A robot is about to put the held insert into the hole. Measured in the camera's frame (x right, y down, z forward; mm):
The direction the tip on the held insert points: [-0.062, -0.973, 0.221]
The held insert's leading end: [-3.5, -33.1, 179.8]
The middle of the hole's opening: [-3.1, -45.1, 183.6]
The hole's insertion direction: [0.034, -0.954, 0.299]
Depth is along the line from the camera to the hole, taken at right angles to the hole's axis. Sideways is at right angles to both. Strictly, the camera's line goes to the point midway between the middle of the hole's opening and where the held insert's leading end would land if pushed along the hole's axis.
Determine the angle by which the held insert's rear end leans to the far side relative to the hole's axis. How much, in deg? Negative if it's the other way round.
+4
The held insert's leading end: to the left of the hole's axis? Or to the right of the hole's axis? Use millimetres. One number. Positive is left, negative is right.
0
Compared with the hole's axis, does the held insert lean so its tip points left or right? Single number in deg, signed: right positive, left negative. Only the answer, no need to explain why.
-6
